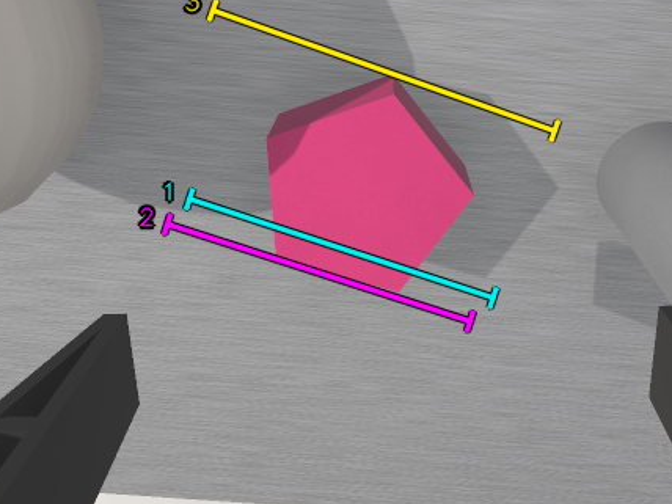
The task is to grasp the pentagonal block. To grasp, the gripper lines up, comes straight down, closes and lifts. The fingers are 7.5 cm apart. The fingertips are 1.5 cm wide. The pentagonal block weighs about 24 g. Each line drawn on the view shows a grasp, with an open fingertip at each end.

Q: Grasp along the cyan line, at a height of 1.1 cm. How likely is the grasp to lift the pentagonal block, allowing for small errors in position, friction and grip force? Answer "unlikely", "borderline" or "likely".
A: likely
